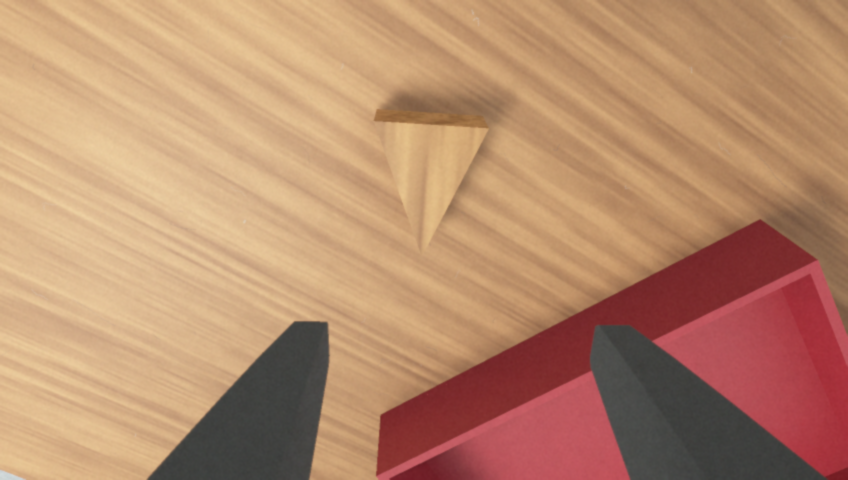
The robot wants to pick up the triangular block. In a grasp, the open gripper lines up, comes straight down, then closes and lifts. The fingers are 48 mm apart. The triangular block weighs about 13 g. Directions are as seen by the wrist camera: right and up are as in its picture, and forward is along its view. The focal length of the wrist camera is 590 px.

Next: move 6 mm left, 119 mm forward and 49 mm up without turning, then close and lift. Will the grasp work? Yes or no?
Yes

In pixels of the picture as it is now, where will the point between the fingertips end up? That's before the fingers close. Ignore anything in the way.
(426, 160)

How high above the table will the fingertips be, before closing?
11 mm

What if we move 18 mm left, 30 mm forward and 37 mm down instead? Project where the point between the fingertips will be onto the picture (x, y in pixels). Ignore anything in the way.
(375, 478)

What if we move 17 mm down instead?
(461, 435)

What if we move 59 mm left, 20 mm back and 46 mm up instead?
(70, 51)
